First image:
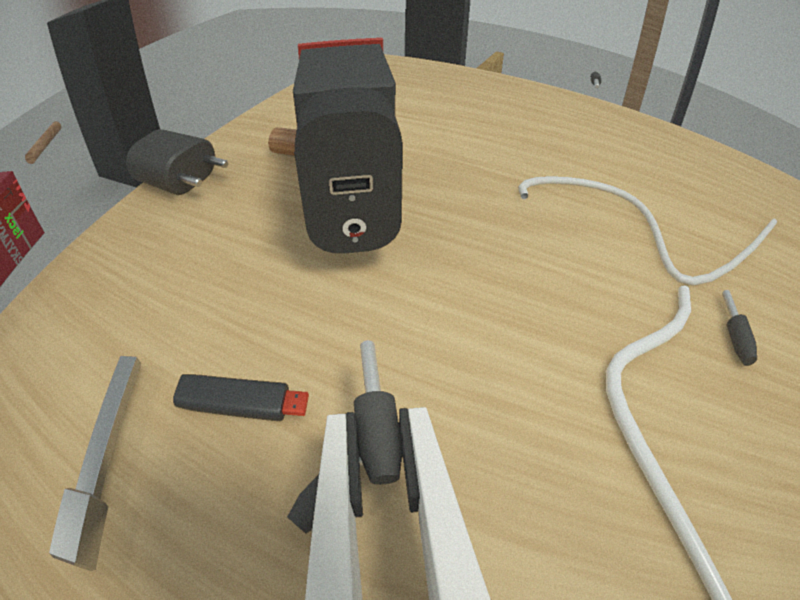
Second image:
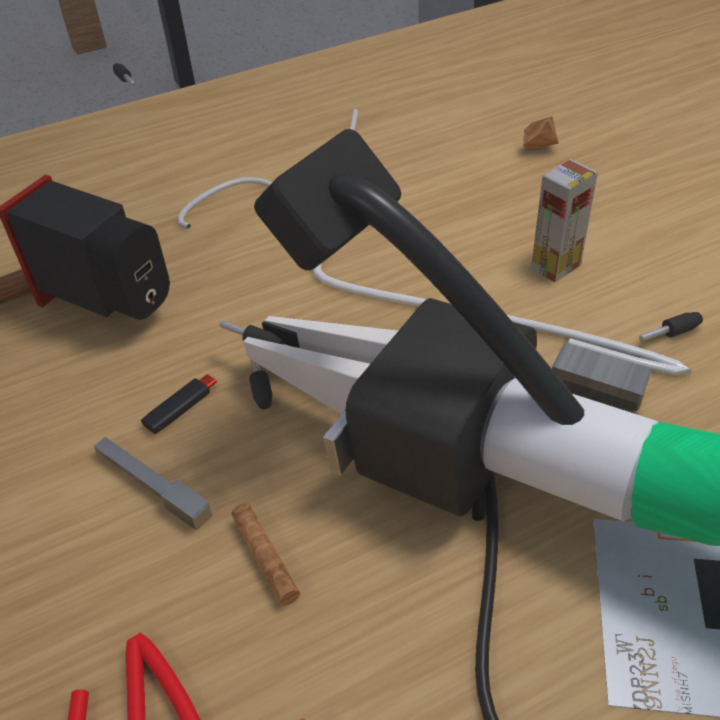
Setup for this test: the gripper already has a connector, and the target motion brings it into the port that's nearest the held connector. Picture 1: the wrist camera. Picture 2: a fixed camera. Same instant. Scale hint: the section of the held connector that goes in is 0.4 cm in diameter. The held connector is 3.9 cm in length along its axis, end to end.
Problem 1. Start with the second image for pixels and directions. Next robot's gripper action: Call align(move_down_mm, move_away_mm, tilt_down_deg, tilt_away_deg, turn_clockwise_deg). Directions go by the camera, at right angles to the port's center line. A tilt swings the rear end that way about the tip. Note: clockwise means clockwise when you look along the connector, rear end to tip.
align(-0.4, -0.4, 0, 0, 0)
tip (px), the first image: (367, 343)
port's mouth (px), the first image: (354, 228)
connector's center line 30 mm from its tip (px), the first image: (380, 445)
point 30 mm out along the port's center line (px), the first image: (361, 290)
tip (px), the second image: (221, 323)
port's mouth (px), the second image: (150, 295)
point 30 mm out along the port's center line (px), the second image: (193, 311)
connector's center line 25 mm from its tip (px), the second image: (258, 338)
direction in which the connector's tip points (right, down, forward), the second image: [-0.87, -0.33, 0.38]
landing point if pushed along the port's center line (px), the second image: (151, 296)
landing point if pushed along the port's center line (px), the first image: (354, 229)

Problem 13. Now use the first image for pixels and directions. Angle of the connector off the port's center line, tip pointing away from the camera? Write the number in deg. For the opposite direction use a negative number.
0.0
